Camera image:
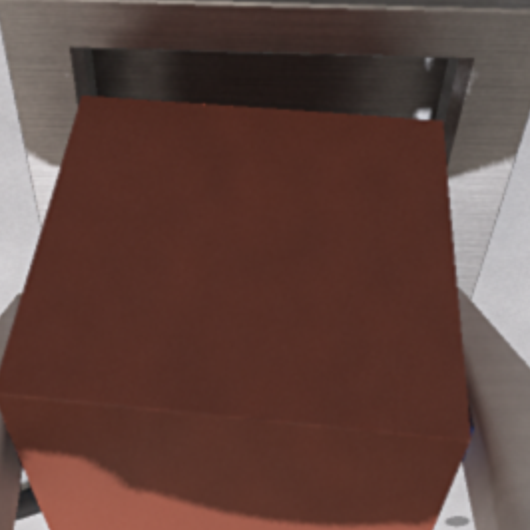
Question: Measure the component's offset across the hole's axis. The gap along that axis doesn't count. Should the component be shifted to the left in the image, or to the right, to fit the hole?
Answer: It should be shifted to the right.

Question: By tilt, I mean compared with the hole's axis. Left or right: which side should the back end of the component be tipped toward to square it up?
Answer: Right

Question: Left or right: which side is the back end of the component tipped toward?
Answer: Left

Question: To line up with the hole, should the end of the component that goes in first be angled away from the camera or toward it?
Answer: away

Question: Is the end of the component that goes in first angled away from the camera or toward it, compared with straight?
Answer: toward

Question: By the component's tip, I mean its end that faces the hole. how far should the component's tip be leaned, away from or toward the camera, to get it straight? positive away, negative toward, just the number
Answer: +3°

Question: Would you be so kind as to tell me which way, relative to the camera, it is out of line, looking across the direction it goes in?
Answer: Away from the camera

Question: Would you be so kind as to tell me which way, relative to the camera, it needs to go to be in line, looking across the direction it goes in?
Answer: Toward the camera
